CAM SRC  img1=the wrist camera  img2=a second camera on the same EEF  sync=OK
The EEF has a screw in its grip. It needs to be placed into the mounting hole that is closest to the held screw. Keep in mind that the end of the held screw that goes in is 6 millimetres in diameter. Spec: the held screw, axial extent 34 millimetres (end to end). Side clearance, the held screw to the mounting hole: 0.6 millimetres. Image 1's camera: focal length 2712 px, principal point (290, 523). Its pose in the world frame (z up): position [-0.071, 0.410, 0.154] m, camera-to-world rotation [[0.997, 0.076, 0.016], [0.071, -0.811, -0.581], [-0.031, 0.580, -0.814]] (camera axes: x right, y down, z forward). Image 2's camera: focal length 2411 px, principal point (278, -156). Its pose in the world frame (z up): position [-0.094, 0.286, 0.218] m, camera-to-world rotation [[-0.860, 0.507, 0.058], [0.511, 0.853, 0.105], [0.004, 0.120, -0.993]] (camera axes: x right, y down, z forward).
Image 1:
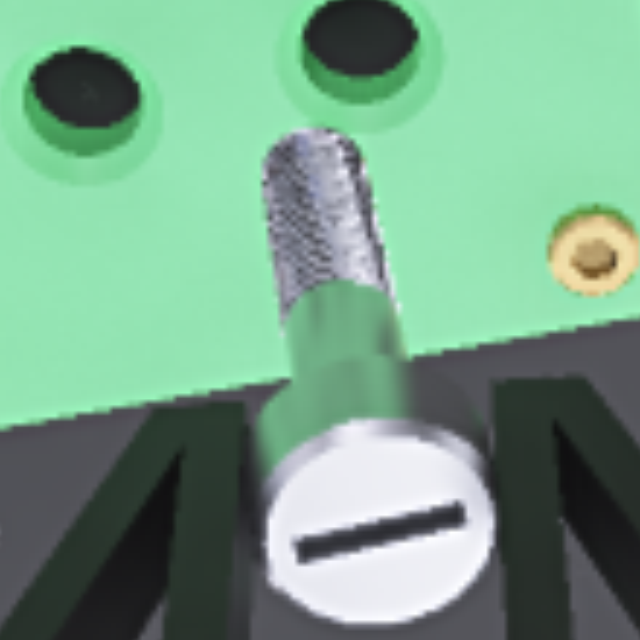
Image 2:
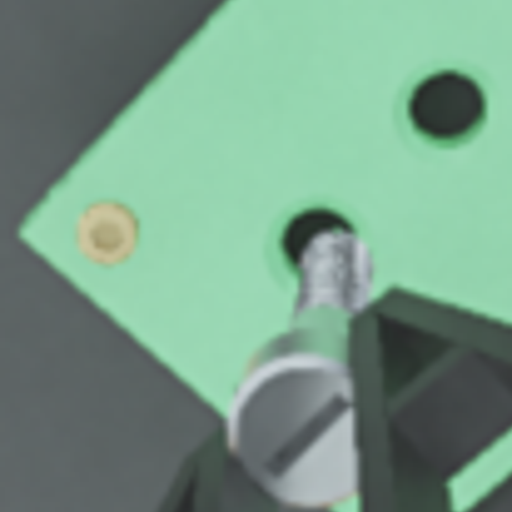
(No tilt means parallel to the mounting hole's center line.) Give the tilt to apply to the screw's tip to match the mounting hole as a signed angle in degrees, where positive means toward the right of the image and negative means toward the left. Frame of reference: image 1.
+6°
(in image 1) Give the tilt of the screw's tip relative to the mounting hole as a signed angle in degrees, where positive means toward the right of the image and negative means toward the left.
-6°
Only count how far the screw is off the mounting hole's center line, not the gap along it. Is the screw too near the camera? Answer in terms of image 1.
No
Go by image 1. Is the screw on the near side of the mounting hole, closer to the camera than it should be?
No
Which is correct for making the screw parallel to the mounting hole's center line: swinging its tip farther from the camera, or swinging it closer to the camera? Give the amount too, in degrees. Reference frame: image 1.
0°
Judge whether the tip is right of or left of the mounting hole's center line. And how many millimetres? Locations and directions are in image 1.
left, 2.4 mm
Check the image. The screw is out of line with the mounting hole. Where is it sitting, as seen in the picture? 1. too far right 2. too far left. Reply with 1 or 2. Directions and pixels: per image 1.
2
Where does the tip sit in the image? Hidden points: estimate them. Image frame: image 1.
(312, 171)
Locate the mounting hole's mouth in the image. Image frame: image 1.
(359, 59)
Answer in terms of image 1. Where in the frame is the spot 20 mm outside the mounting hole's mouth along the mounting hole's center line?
(356, 228)
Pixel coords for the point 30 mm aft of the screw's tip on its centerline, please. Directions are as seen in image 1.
(370, 483)
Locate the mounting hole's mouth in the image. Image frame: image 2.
(319, 250)
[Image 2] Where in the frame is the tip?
(339, 264)
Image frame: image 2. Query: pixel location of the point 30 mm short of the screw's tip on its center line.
(311, 412)
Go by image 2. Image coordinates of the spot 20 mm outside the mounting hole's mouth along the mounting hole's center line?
(324, 321)
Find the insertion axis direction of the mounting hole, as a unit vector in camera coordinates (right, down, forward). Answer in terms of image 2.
[0.00, -0.12, 0.99]
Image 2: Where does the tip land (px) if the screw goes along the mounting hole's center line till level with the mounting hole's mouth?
(335, 225)
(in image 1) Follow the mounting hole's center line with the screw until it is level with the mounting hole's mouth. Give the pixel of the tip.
(317, 75)
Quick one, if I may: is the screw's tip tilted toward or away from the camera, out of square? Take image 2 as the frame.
Toward
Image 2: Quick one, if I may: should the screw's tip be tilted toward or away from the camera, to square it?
Away
